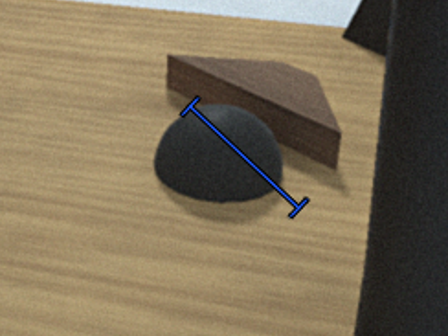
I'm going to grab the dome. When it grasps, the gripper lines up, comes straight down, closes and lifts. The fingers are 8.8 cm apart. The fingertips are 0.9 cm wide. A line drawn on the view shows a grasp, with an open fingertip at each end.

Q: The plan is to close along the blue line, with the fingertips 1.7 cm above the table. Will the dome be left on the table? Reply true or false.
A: true
